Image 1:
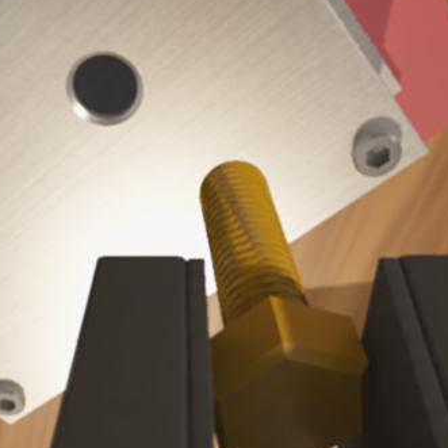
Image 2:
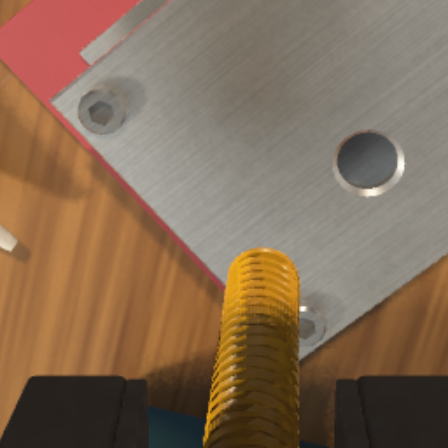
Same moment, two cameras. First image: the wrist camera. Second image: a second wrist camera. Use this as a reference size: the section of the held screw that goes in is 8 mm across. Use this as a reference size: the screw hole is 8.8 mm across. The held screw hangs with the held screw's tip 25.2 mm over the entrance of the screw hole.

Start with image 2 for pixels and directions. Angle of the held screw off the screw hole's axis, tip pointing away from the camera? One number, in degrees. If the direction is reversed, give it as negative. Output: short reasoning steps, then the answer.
If it were straight, the held screw would be seen about 35° from end-on
It's seen about 37° from end-on
Its back end leans 37 - 35 = 2° farther from the camera, so its tip points closer to the camera
=> -2

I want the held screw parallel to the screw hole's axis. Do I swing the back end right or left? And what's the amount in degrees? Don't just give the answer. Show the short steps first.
Tip at (263, 277)
20 mm back along its center line: (251, 436)
If it were straight, that would be at (271, 430)
The difference has a component of 20.3 px left
At about 12.02 px/mm, that's 20.3 / 12.02 = 1.7 mm
Its back end leans asin(1.7 / 20) = 5° that way, so its tip points right
=> right, 5°
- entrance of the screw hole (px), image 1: (104, 89)
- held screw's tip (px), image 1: (232, 191)
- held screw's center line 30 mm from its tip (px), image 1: (280, 373)
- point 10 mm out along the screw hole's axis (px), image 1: (99, 126)
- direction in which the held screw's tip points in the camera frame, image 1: [-0.08, -0.69, 0.72]
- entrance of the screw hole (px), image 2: (368, 163)
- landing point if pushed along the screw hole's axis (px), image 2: (258, 164)
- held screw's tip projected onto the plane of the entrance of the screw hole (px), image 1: (222, 88)
